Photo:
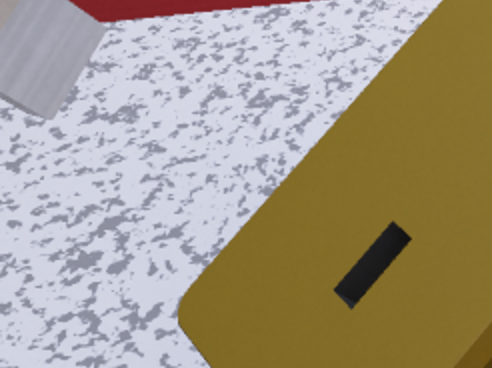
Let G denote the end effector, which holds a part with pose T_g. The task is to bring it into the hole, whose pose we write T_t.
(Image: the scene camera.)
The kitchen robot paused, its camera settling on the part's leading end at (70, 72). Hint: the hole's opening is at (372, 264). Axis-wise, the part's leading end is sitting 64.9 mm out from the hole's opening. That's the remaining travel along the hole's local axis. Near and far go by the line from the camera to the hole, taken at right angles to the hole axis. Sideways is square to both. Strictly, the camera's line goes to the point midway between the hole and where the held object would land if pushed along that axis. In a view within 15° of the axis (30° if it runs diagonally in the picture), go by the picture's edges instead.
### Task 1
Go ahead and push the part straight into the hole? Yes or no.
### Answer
No. Twist the part 21 deg clockwise, as seen from its tail end. Then guide it straight in.

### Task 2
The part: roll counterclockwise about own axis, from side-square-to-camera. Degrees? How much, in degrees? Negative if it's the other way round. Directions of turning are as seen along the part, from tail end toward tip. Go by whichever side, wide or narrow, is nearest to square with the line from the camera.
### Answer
12

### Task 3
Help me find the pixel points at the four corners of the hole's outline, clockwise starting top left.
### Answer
(392, 220), (412, 238), (351, 309), (332, 289)

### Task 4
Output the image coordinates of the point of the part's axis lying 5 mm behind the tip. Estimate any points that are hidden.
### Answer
(38, 51)

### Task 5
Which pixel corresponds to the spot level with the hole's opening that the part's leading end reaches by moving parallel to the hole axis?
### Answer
(373, 265)

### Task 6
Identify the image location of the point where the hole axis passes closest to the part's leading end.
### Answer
(69, 71)
